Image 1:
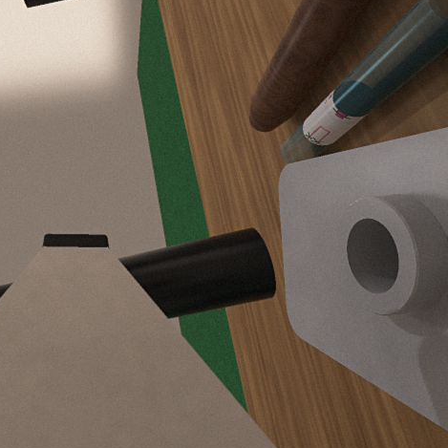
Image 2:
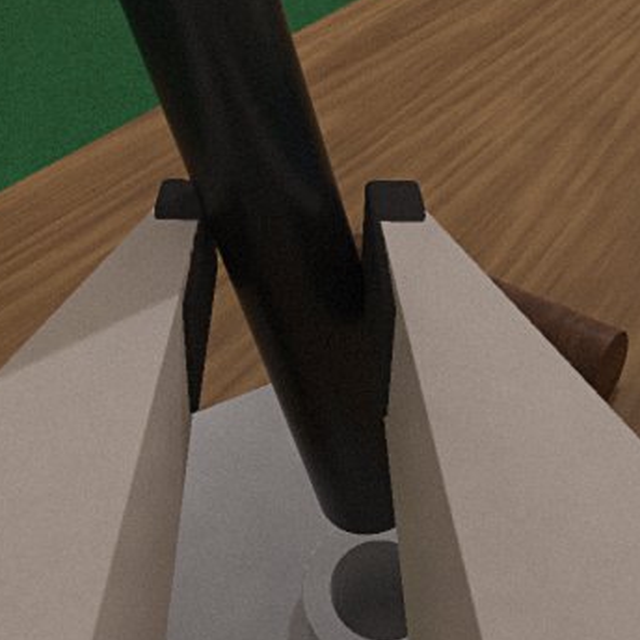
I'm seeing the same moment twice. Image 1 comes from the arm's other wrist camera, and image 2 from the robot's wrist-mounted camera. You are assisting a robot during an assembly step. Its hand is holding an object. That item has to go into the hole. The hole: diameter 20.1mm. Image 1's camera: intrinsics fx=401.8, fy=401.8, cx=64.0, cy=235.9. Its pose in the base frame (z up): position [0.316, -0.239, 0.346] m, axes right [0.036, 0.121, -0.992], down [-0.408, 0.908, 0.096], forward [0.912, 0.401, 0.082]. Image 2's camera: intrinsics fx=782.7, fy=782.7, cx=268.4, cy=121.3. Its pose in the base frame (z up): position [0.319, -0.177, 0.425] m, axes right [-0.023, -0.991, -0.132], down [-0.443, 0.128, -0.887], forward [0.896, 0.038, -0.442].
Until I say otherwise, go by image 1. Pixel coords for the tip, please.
[260, 262]
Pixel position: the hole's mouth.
[370, 255]
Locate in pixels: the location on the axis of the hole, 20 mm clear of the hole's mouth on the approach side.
[292, 262]
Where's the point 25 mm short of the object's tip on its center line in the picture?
[169, 282]
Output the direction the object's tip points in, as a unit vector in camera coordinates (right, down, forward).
[0.96, -0.23, -0.16]
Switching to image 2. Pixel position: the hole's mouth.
[381, 588]
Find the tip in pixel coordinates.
[370, 483]
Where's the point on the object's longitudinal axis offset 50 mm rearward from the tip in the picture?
[294, 265]
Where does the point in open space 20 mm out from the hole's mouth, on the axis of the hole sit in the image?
[374, 519]
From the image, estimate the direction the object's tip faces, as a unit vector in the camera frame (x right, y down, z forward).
[0.29, 0.86, 0.42]
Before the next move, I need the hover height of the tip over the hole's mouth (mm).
27.8 mm
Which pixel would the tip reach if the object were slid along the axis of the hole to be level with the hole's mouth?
[381, 580]
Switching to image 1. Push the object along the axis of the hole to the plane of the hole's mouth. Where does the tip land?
[367, 253]
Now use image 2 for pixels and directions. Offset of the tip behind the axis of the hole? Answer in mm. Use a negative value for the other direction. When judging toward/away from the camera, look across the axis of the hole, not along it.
1.4
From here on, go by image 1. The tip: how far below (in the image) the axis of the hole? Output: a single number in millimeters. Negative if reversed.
-0.8
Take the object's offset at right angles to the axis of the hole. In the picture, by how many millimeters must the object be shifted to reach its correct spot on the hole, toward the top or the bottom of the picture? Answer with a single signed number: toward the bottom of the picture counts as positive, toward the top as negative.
+0.8 mm
